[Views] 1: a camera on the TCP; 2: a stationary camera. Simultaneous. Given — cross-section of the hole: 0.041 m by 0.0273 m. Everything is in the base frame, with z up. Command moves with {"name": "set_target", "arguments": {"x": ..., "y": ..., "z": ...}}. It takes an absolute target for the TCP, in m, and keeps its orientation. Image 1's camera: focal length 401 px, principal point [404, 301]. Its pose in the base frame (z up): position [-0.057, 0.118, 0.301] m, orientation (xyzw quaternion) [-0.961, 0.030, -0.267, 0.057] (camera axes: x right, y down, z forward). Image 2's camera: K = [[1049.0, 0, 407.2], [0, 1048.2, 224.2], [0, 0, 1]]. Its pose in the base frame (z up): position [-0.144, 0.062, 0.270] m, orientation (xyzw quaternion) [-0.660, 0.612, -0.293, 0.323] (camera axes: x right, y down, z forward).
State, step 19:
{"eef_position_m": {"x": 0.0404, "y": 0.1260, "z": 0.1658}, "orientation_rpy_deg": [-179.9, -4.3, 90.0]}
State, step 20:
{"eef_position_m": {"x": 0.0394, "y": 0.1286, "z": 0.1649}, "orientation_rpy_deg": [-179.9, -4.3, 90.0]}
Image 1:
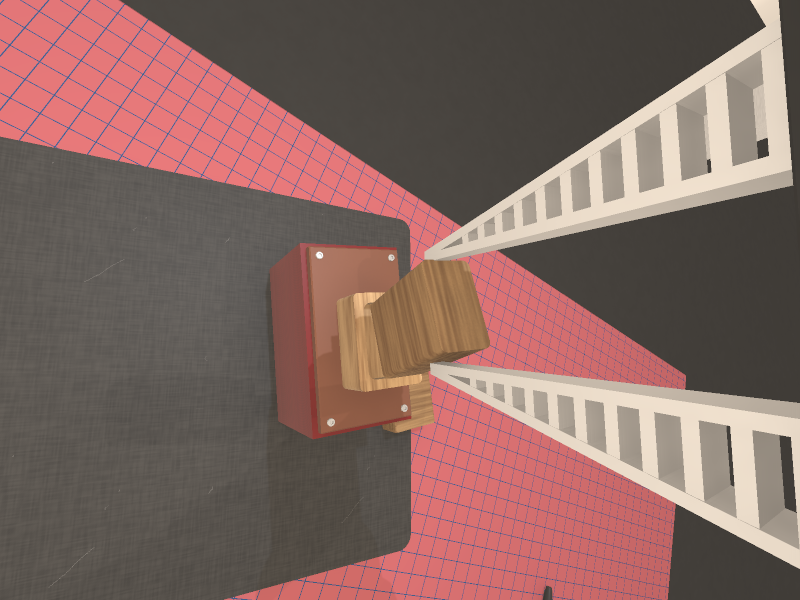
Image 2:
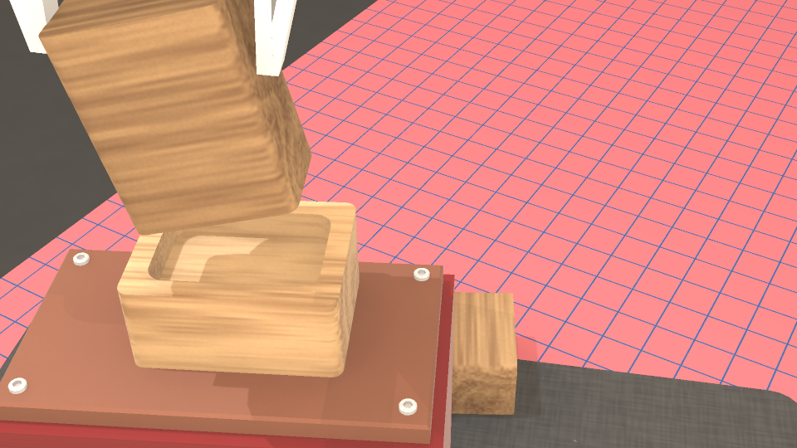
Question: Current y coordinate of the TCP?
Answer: 0.1286 m
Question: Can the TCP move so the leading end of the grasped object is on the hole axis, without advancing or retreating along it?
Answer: {"name": "set_target", "arguments": {"x": 0.0455, "y": 0.1285, "z": 0.1649}}
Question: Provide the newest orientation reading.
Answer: [-179.9, -4.3, 90.0]
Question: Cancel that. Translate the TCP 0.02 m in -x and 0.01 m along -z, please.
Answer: {"name": "set_target", "arguments": {"x": 0.0194, "y": 0.1286, "z": 0.1549}}
